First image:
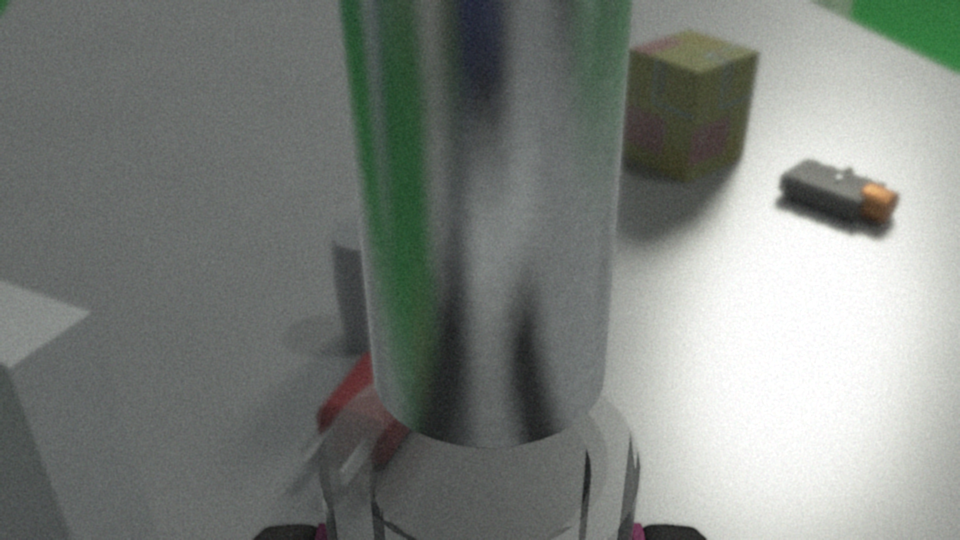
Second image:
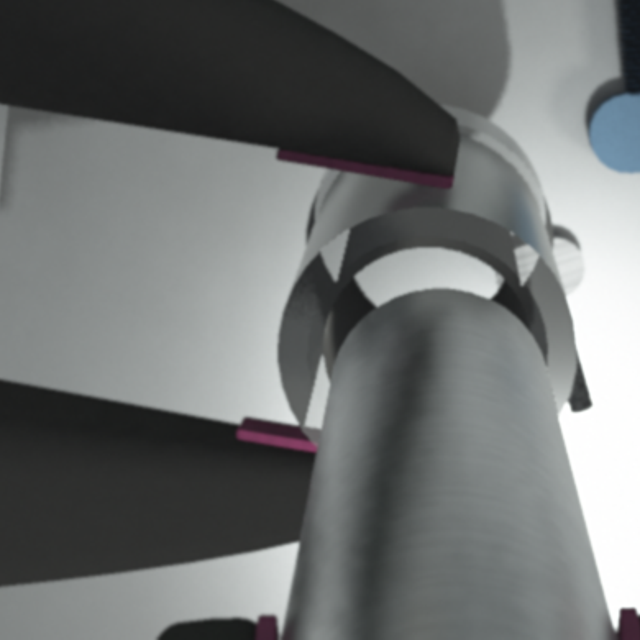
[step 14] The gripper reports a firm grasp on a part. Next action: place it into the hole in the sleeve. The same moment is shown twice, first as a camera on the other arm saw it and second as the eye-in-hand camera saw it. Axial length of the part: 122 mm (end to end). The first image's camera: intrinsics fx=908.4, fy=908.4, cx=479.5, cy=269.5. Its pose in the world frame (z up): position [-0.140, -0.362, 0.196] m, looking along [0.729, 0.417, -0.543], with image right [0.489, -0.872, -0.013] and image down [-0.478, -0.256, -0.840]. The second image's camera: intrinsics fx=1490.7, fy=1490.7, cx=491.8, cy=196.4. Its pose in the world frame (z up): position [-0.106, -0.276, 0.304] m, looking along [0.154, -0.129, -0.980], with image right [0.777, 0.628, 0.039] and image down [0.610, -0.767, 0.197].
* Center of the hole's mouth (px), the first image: [479, 452]
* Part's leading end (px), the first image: [489, 380]
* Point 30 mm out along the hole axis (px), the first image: [479, 242]
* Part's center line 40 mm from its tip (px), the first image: [484, 50]
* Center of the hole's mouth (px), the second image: [427, 353]
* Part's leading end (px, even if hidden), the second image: [439, 389]
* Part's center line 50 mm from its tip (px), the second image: [445, 566]
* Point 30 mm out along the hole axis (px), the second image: [426, 437]
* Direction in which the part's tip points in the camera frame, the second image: [-0.04, -0.20, 0.98]
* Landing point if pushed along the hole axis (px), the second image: [439, 363]
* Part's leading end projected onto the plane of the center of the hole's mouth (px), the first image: [488, 442]

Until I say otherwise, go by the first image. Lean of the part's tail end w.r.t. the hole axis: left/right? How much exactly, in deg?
Left, 1 degree

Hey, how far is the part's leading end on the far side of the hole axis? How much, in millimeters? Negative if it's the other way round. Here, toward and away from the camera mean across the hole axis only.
1.8

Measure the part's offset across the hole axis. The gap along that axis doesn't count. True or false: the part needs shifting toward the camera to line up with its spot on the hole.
True
